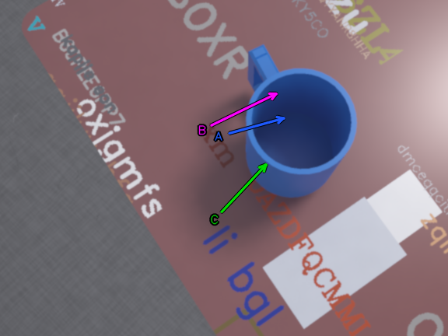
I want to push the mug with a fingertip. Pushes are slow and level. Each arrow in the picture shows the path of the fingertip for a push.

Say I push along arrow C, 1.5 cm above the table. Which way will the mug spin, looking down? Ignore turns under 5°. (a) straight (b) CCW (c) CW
a
